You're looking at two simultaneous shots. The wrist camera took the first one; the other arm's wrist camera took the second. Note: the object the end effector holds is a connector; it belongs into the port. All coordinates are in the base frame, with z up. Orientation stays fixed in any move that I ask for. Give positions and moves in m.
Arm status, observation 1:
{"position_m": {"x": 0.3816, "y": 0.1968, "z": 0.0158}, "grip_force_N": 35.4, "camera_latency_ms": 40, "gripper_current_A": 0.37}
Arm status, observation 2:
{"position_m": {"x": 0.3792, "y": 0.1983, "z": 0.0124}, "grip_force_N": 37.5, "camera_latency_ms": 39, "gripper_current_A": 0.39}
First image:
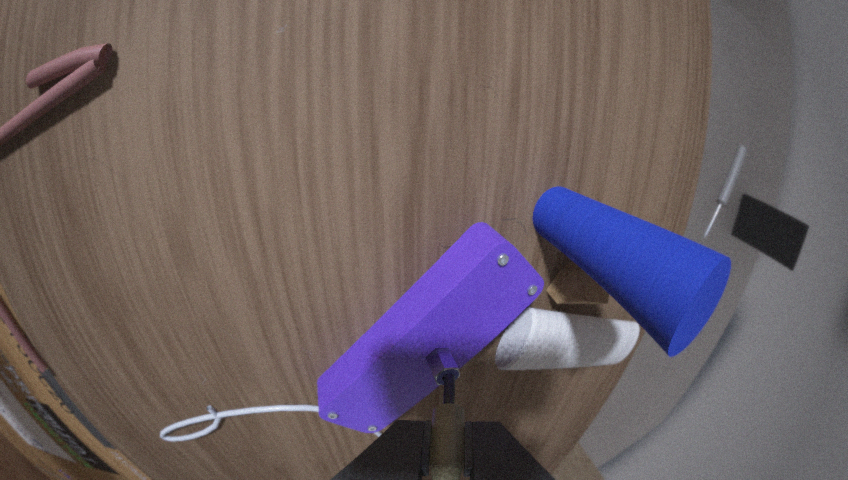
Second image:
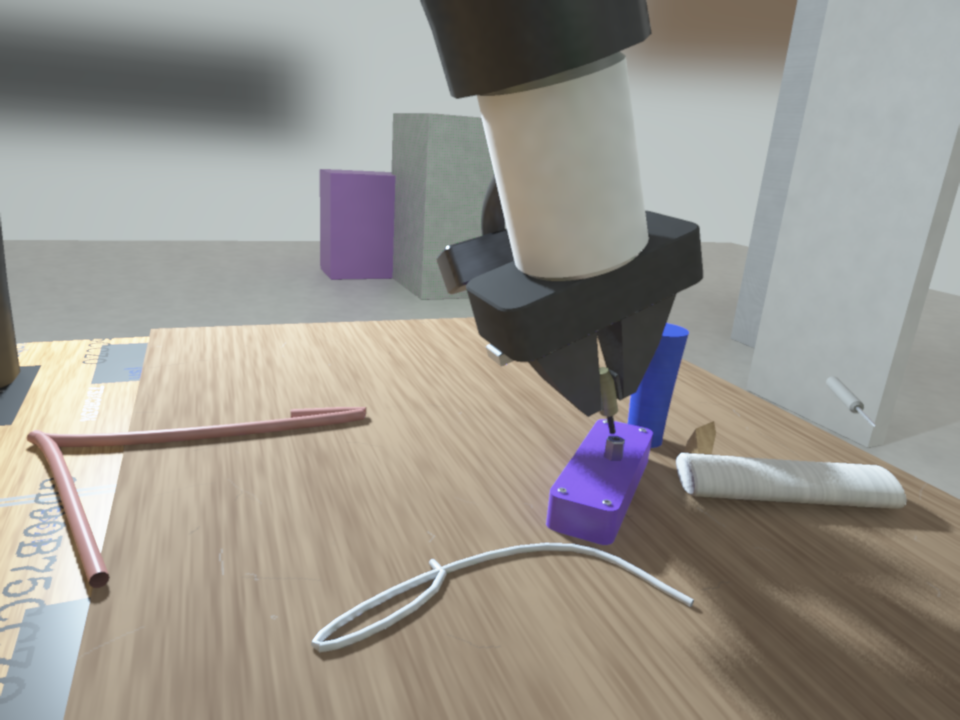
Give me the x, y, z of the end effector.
{"x": 0.3792, "y": 0.1983, "z": 0.0124}
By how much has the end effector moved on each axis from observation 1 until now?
{"x": -0.0024, "y": 0.0015, "z": -0.0034}
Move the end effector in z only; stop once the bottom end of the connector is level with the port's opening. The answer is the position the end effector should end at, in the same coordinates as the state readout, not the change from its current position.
{"x": 0.3792, "y": 0.1983, "z": 0.0106}
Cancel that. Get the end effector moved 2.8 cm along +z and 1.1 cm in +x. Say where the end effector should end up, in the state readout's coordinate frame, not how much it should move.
{"x": 0.3902, "y": 0.1983, "z": 0.0404}
